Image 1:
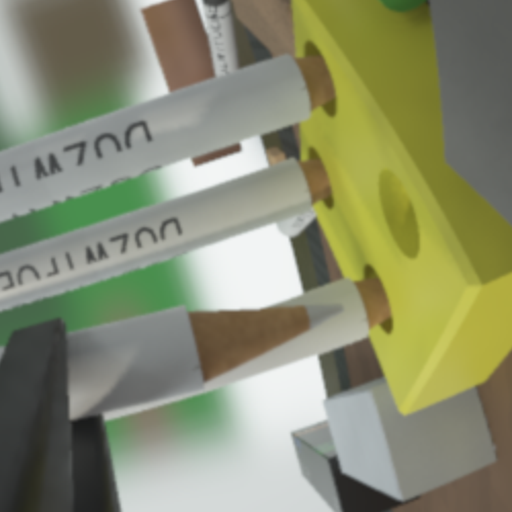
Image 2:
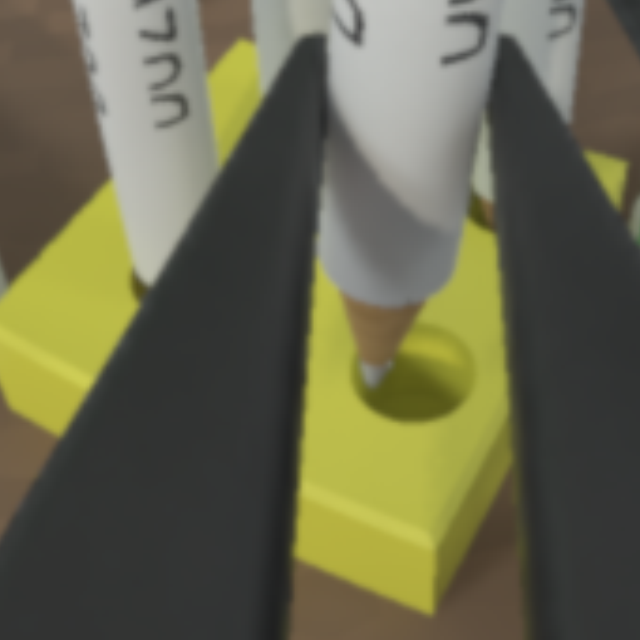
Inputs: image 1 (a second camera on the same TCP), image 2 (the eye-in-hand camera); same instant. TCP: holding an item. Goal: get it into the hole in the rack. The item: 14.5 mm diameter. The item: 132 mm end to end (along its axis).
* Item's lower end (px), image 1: [342, 307]
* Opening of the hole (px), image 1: [398, 214]
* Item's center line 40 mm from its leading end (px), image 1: [110, 367]
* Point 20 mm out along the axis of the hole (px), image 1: [299, 250]
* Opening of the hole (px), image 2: [413, 371]
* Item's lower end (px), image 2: [372, 380]
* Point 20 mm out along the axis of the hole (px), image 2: [414, 286]
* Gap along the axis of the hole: 17.1 mm
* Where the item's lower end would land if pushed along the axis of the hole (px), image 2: [375, 447]
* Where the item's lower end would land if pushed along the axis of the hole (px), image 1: [430, 273]
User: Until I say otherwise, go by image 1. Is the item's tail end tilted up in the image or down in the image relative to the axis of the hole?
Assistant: Up
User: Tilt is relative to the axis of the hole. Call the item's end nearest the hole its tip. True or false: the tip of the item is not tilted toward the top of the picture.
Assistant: True
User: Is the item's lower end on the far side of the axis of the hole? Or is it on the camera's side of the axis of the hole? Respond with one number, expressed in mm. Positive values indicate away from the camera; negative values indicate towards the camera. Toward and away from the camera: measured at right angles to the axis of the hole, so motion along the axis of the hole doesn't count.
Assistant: -6.4
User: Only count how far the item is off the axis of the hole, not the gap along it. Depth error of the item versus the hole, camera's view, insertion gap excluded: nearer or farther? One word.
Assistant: nearer
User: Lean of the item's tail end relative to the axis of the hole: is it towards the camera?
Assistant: Yes
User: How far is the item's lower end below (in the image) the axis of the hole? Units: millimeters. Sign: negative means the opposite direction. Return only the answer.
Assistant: 11.8
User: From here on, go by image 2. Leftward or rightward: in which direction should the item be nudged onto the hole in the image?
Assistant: Rightward
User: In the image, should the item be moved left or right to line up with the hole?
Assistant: Right
